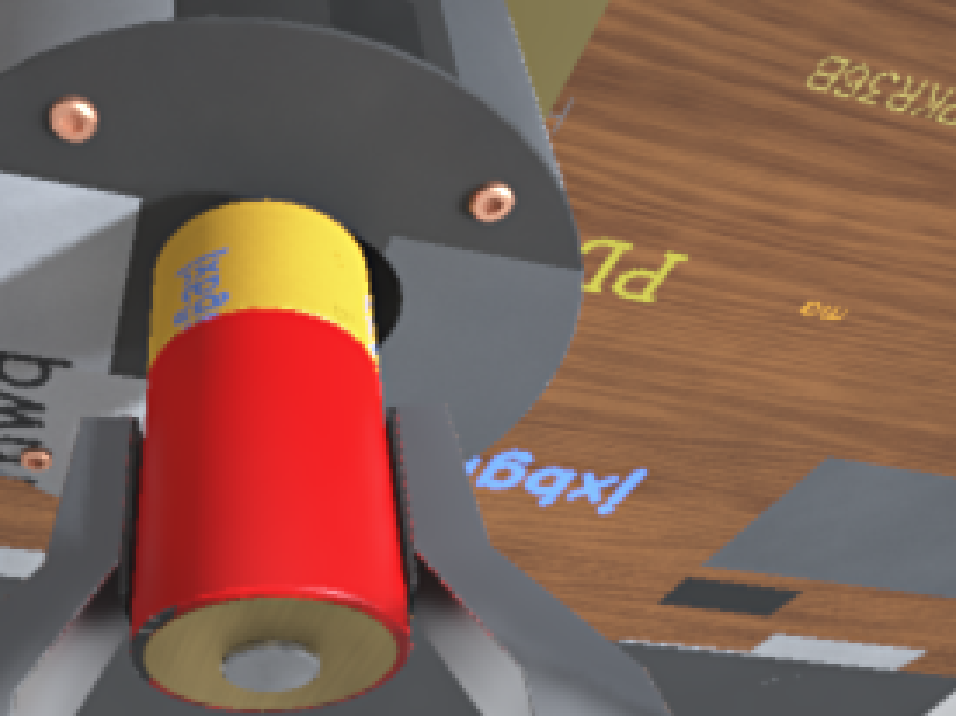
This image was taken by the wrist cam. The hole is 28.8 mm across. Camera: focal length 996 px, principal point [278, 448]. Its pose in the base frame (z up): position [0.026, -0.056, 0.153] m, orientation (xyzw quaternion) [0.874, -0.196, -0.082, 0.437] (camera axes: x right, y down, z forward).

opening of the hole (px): [296, 308]
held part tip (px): [260, 283]
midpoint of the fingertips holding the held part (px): [265, 444]
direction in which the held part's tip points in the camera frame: [-0.03, -0.79, 0.61]
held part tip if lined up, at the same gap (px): [298, 342]
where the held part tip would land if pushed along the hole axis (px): [259, 248]
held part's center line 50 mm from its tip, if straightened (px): [270, 659]

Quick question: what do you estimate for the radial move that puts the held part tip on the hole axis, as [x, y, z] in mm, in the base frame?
[-0.1, -11.7, 0.0]

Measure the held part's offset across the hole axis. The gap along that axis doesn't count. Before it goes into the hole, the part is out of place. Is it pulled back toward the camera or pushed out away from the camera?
Pulled back

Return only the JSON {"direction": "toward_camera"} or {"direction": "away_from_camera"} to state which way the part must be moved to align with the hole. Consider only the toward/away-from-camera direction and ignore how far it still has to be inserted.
{"direction": "away_from_camera"}

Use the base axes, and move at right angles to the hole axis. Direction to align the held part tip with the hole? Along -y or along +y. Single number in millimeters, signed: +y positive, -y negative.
-11.7

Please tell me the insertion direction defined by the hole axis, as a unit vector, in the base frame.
[0.00, 0.00, -1.00]

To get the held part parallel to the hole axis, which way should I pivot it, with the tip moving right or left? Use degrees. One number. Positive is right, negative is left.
0
